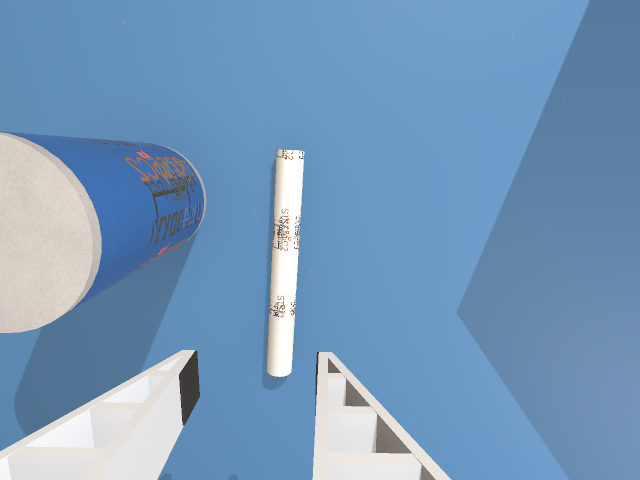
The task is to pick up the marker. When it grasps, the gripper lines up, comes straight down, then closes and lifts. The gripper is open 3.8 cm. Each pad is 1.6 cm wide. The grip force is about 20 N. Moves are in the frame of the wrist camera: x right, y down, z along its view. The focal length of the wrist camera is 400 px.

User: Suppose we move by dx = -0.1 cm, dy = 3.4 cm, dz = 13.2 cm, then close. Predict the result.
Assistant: It's held firmly, and lifts cleanly.

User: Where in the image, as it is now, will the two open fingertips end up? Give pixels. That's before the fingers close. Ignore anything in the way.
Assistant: (259, 358) and (317, 359)

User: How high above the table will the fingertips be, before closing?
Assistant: 0.7 cm

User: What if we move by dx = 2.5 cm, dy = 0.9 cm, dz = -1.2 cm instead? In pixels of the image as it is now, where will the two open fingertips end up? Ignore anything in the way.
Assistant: (270, 417) and (400, 419)

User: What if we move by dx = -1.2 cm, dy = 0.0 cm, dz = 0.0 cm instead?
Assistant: (162, 373) and (280, 375)

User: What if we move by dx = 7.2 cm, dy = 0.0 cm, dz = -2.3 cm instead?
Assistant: (443, 402) and (589, 404)

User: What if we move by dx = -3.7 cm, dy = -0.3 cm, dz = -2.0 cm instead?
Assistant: (41, 388) and (179, 390)
